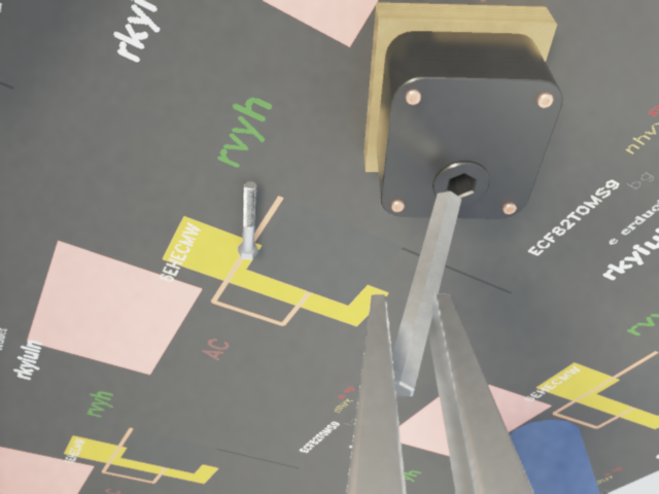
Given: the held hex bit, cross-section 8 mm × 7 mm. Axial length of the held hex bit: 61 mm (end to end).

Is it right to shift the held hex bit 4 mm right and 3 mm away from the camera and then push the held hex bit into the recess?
Not yet. Tilt the held hex bit's back end 20° right and 3° towards the camera, pivoting on its tip. Then make that move, and guide it straight in.
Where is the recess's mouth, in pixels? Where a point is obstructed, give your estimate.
[461, 185]
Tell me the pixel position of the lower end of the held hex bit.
[448, 199]
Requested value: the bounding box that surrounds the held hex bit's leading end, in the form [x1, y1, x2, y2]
[438, 191, 459, 206]
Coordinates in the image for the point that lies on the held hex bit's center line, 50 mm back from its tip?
[409, 349]
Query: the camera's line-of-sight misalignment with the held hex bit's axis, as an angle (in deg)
48°
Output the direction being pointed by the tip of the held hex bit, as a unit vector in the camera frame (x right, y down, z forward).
[0.31, -0.78, 0.55]
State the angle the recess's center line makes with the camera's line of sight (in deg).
41°
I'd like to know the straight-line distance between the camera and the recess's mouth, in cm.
18.0 cm
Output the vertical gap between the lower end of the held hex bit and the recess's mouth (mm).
8 mm
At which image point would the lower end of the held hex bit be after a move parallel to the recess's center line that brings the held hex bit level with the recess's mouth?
[445, 182]
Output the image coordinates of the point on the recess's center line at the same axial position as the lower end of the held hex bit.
[465, 202]
